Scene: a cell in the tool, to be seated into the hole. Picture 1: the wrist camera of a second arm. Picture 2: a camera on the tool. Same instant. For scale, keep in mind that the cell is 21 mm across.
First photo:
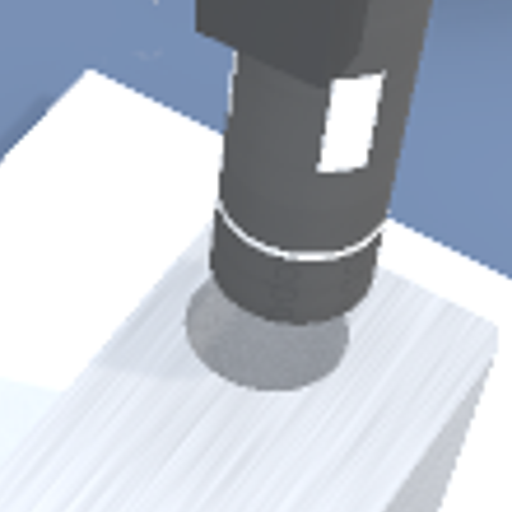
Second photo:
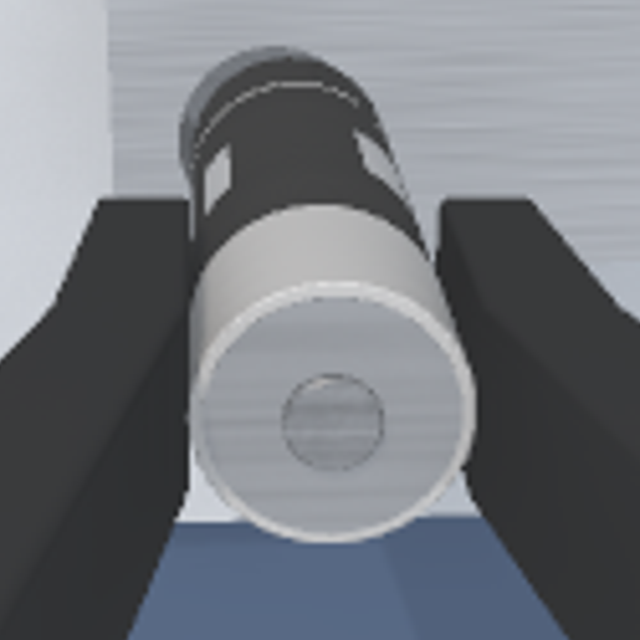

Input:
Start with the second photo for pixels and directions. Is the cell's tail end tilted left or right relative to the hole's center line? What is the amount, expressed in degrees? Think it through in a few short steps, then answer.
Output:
Tip at (287, 151)
50 mm back along its center line: (315, 318)
If it were straight, that would be at (327, 290)
The difference has a component of 10.9 px left
At about 12.07 px/mm, that's 10.9 / 12.07 = 0.9 mm
Its tail end leans asin(0.9 / 50) = 1° that way, so its tip points right
Answer: Left, 1°
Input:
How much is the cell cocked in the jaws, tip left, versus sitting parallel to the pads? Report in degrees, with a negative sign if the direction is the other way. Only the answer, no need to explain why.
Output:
0
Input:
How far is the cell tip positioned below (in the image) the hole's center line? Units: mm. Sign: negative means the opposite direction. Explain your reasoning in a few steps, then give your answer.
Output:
Tip at (287, 151), hole at (272, 140)
Gap along the axis ≈ 13.6 mm
Pushed straight in, it lands at (280, 124)
Its miss has a component of 16.5 px up in the image
Scale that way ≈ 8.39 px/mm
Offset = 16.5 / 8.39 = 2.0 mm
Answer: -2.0
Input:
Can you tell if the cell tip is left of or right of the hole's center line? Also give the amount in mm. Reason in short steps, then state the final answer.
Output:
Tip at (287, 151), hole at (272, 140)
Gap along the axis ≈ 13.6 mm
Pushed straight in, it lands at (280, 124)
Its miss has a component of 7.2 px right
Scale that way ≈ 8.55 px/mm
Offset = 7.2 / 8.55 = 0.8 mm
Answer: Right, 0.8 mm
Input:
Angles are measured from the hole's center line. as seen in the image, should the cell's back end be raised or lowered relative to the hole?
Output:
it should be raised.
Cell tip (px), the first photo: (291, 266)
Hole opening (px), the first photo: (266, 326)
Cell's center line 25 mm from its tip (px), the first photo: (317, 109)
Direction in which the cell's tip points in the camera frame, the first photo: [-0.04, 0.53, 0.85]
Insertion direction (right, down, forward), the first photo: [-0.07, 0.49, 0.87]
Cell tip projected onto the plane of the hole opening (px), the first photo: (276, 337)
